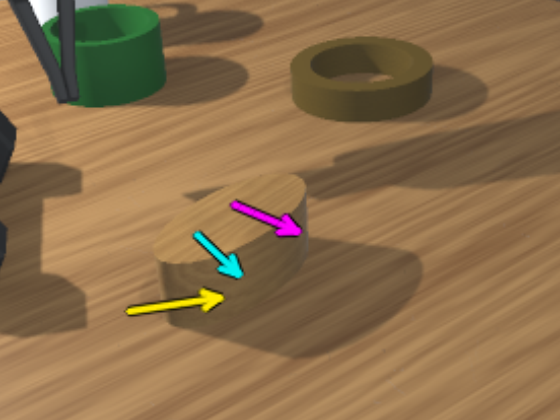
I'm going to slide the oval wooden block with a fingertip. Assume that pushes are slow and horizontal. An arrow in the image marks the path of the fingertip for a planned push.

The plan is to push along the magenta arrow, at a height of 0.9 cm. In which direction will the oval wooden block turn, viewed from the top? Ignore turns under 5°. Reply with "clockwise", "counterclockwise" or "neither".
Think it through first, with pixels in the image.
The push goes from (234, 204) to (296, 231).
In the image, it goes mostly right.
The center of mass is at (235, 247). Projected to the push's height, it's at (237, 263).
The push's line passes above the center of mass.
Pushing right, above the center of mass, turns it clockwise.
Answer: clockwise
